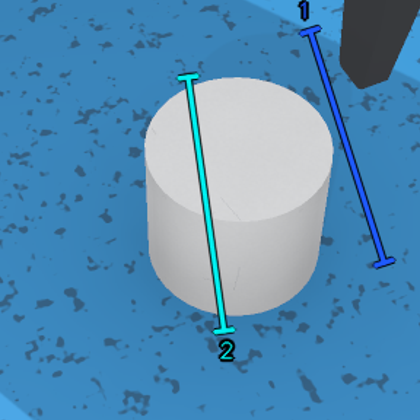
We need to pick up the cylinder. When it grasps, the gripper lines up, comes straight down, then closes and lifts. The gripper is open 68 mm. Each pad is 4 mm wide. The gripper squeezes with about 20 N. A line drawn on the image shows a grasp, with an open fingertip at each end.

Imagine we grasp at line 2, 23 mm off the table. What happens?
It's held firmly, and lifts cleanly.
